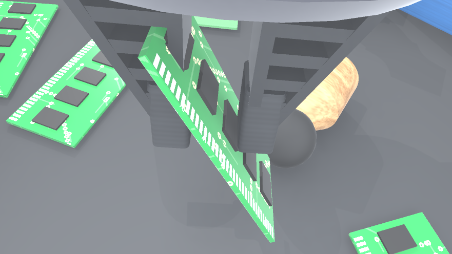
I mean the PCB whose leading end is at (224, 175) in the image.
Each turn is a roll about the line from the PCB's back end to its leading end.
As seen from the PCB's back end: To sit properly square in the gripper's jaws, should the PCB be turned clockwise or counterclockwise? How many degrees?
28° counterclockwise
